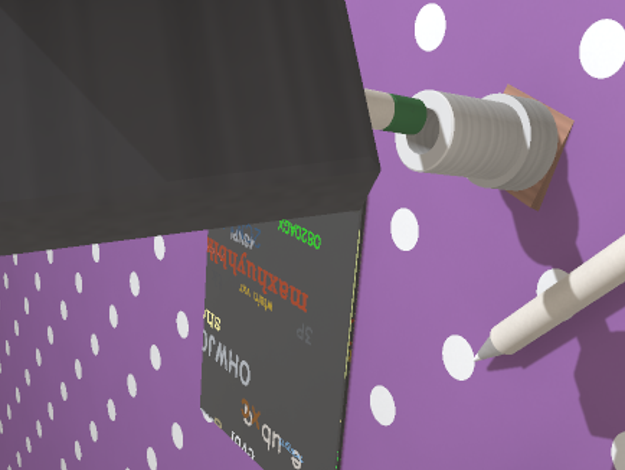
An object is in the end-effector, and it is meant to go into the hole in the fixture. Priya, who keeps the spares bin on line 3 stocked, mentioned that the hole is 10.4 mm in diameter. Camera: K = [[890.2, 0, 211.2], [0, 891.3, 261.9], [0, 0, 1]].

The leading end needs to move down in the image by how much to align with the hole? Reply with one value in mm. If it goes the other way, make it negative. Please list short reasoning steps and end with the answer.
Leading end at (416, 117), hole at (422, 130)
Gap along the axis ≈ 2.5 mm
Pushed straight in, it lands at (424, 118)
Its miss has a component of 12.4 px up in the image
Scale that way ≈ 4.57 px/mm
Offset = 12.4 / 4.57 = 2.7 mm
Answer: +2.7
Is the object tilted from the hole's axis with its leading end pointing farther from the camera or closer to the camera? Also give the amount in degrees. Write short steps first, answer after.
Leading end at (416, 117)
10 mm back along its center line: (383, 111)
If it were straight, that would be at (382, 112)
The difference has a component of 1.4 px closer to the camera
At about 3.09 px/mm, that's 1.4 / 3.09 = 0.5 mm
Its tail end leans asin(0.5 / 10) = 3° that way, so its leading end points farther from the camera
Answer: 3° farther
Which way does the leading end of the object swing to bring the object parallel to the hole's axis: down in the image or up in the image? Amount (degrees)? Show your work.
Leading end at (416, 117)
10 mm back along its center line: (383, 111)
If it were straight, that would be at (382, 112)
The difference has a component of 0.8 px up in the image
At about 4.74 px/mm, that's 0.8 / 4.74 = 0.2 mm
Its tail end leans asin(0.2 / 10) = 1° that way, so its leading end points down in the image
Answer: 1° up
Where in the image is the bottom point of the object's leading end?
(413, 131)
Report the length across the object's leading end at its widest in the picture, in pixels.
28
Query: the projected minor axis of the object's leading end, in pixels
20
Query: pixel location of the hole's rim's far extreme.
(406, 128)
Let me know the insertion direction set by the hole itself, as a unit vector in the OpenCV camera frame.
[0.85, 0.03, 0.52]
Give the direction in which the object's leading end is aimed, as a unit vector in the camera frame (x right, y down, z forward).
[0.83, 0.03, 0.56]
